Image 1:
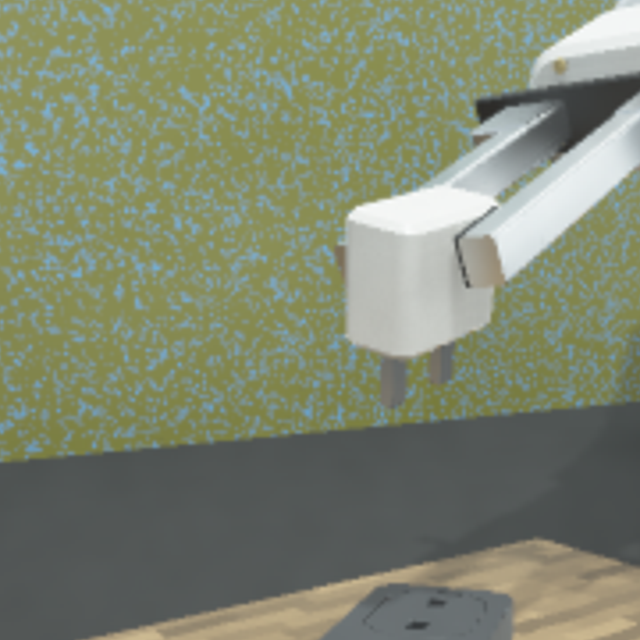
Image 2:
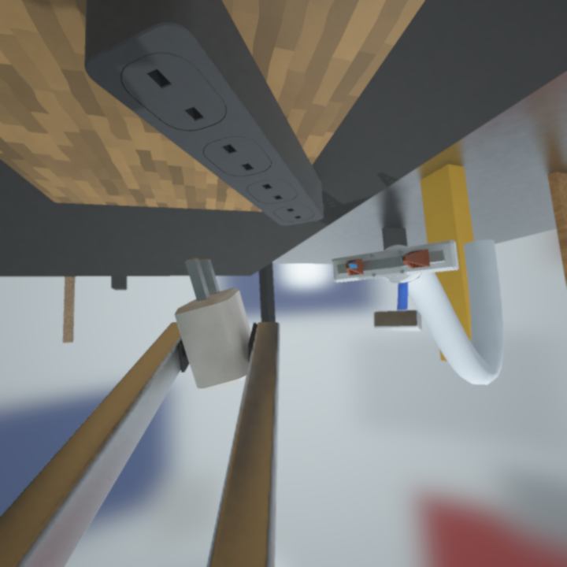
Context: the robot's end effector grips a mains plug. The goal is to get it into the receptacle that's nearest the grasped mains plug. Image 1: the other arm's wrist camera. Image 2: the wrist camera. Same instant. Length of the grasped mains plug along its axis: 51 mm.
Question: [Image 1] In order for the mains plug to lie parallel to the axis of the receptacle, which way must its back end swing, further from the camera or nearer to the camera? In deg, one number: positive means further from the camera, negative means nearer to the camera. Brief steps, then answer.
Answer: If it were straight, the mains plug would be seen about 83° from end-on
It's seen about 67° from end-on
Its back end leans 83 - 67 = 16° nearer to the camera, so its tip points further from the camera
Final answer: 16
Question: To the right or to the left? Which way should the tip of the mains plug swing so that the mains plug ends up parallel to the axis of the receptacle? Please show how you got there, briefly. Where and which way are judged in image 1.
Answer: Tip at [417, 393]
50 mm back along its center line: [427, 210]
If it were straight, that would be at [417, 203]
The difference has a component of 10.1 px to the right
At about 3.85 px/mm, that's 10.1 / 3.85 = 2.6 mm
Its back end leans asin(2.6 / 50) = 3° that way, so its tip points to the left
Final answer: right
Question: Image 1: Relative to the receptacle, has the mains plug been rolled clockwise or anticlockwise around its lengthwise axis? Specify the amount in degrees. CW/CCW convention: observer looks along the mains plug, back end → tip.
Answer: 21° clockwise
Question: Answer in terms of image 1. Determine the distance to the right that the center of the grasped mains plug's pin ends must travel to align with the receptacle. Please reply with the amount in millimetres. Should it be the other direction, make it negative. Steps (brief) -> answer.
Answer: Tip at [417, 393], receptacle at [427, 613]
Gap along the axis ≈ 69.0 mm
Pushed straight in, it lands at [416, 625]
Its miss has a component of 10.6 px to the left
Scale that way ≈ 3.29 px/mm
Offset = 10.6 / 3.29 = 3.2 mm
Final answer: 3.2
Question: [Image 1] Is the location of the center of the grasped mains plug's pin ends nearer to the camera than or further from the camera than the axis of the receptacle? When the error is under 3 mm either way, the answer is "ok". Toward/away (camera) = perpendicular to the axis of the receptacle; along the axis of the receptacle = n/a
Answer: nearer
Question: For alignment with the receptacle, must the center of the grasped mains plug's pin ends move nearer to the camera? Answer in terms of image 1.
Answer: no
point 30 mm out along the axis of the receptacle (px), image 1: [427, 518]
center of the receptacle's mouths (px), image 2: [178, 98]
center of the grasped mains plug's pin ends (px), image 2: [198, 259]
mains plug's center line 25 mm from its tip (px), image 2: [214, 312]
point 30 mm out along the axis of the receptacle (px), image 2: [179, 163]
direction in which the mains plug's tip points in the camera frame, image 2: [-0.26, -0.96, -0.09]
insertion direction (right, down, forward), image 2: [-0.06, -0.99, 0.11]
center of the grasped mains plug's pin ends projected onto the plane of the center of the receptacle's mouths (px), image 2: [195, 115]
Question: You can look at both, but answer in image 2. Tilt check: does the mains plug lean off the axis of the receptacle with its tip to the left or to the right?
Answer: left
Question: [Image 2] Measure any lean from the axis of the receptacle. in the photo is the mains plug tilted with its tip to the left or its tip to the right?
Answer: left
